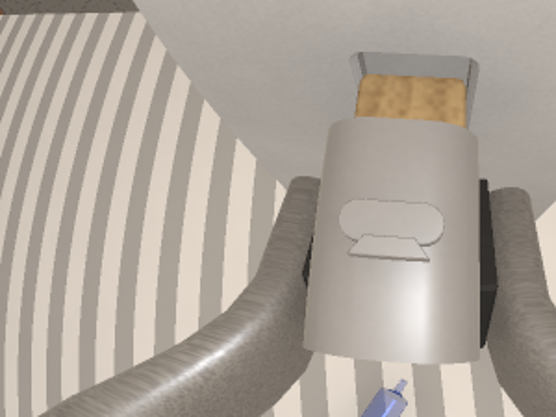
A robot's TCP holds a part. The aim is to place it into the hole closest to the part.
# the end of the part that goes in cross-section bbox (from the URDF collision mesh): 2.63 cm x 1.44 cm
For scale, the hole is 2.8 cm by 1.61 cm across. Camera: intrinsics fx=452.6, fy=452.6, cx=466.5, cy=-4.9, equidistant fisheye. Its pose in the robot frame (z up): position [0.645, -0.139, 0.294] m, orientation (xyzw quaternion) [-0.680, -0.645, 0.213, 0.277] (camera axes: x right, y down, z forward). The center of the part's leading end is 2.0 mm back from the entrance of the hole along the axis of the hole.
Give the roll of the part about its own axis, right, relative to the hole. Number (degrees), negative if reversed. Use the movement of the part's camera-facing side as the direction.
0

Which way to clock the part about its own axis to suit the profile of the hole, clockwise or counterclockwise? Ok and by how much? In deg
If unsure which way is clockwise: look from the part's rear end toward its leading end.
0°

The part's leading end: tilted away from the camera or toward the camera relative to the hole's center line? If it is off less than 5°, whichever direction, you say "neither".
neither

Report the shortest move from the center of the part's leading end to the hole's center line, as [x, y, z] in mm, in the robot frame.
[0.0, 0.0, 0.0]

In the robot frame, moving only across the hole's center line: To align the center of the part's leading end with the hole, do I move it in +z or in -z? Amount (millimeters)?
0.0 mm

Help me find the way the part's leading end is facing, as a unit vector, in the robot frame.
[-1.00, 0.08, 0.00]

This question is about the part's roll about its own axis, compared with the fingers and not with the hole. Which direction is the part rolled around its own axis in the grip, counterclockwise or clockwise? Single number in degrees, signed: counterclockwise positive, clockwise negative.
0
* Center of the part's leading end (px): [415, 116]
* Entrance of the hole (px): [416, 105]
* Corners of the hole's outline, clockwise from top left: [354, 54], [473, 60], [461, 140], [375, 135]
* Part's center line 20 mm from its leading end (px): [408, 241]
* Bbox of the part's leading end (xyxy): [362, 73, 463, 146]
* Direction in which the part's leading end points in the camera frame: [0.00, -0.76, 0.65]
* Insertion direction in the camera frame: [0.00, -0.76, 0.65]
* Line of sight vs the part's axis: 65°
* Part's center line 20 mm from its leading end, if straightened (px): [408, 241]
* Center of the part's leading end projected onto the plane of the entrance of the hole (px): [416, 105]
